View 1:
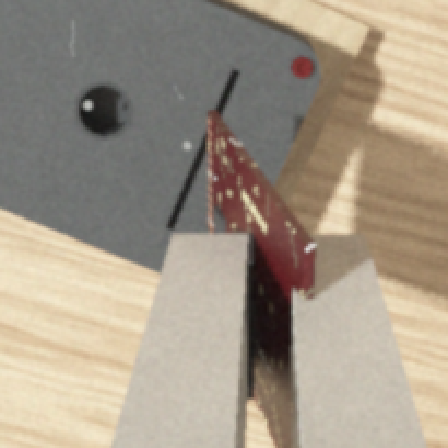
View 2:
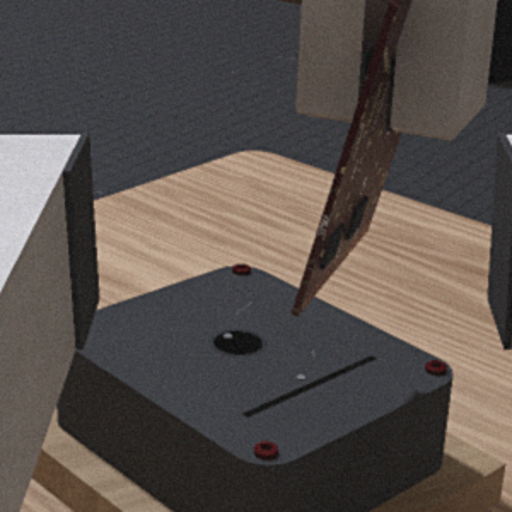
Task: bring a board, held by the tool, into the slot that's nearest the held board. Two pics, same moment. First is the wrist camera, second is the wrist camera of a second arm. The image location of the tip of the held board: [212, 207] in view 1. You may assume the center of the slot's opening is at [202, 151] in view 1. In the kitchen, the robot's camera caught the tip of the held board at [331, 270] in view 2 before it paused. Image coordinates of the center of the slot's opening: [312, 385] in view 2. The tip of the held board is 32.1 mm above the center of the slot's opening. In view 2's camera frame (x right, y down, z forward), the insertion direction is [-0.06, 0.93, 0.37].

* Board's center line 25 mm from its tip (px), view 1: [238, 255]
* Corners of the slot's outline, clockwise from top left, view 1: [232, 68], [240, 72], [173, 230], [165, 227]
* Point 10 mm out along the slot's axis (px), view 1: [199, 161]
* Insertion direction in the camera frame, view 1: [0.00, -0.36, 0.93]
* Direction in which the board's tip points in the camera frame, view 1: [-0.24, -0.42, 0.87]
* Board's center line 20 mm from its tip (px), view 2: [357, 193]
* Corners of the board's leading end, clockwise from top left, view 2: [361, 228], [367, 231], [297, 317], [290, 313]
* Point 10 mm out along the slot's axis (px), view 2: [315, 346]
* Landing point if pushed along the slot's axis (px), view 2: [321, 398]
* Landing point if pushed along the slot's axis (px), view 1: [219, 170]
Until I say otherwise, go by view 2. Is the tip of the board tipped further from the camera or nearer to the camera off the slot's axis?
Further
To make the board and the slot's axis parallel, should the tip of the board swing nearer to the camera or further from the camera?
Nearer
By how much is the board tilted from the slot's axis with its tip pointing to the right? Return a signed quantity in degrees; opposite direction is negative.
-12
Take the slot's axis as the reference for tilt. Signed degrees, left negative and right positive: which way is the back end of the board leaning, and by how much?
+12°
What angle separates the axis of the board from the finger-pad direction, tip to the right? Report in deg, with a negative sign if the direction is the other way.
-14
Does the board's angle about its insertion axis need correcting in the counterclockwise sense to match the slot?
No.
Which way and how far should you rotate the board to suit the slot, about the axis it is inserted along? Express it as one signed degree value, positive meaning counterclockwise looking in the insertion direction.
-23°
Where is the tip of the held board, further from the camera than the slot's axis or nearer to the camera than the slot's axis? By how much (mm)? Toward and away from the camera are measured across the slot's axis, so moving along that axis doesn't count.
Nearer, 5.8 mm
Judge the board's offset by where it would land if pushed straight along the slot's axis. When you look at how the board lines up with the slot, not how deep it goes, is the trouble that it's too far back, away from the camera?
No
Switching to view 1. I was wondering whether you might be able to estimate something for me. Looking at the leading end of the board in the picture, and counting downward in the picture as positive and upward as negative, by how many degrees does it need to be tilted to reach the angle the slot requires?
+5°
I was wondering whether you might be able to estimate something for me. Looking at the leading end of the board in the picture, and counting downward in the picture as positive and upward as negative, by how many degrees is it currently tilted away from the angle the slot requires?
-5°
